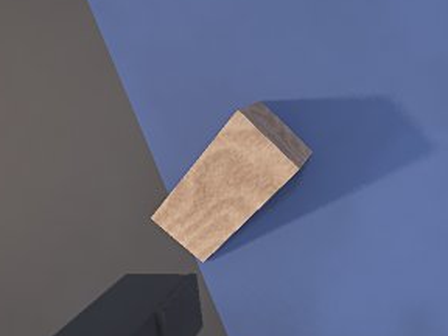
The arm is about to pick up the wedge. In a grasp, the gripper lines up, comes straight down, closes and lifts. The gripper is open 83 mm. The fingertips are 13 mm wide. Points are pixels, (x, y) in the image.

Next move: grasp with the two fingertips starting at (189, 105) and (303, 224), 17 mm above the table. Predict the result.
It's held firmly, and lifts cleanly.
